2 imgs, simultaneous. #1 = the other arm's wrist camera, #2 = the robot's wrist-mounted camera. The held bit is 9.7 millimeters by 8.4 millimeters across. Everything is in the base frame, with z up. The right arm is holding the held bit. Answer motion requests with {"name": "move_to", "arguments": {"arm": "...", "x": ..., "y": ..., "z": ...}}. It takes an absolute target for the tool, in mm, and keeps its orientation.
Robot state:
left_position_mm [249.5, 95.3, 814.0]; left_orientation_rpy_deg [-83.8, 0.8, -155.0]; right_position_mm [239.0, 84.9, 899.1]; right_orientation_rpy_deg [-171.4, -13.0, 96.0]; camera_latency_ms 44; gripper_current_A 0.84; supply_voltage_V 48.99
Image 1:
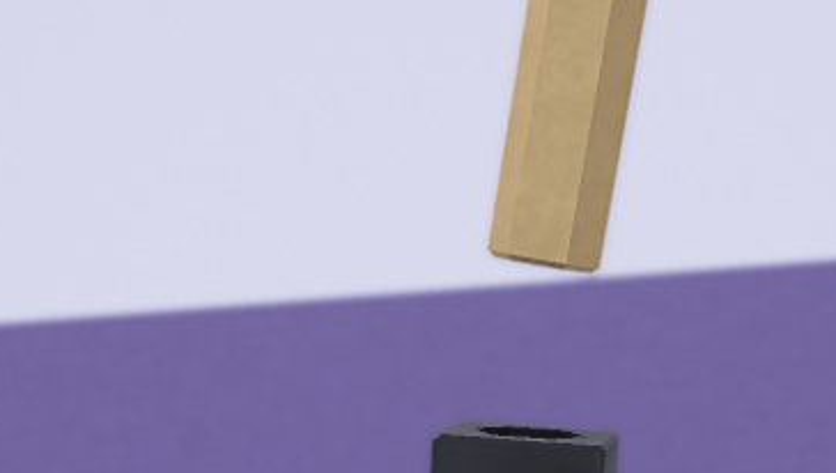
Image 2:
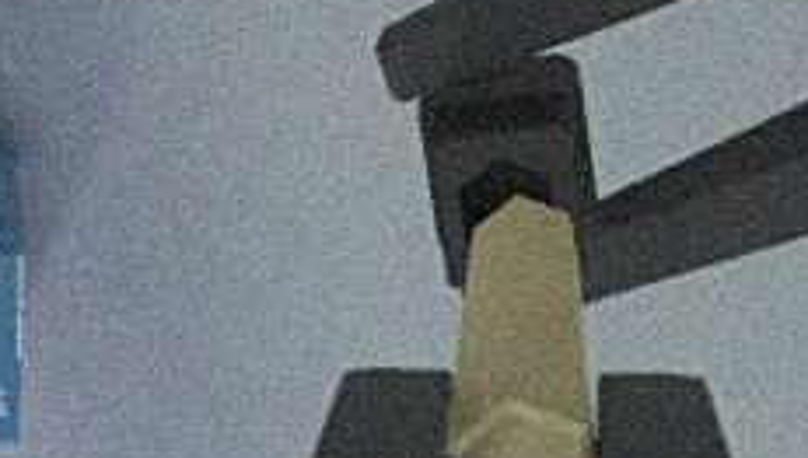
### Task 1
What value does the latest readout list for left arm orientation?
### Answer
[-83.8, 0.8, -155.0]
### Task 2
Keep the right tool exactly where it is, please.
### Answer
{"name": "move_to", "arguments": {"arm": "right", "x": 239.0, "y": 84.9, "z": 899.1}}
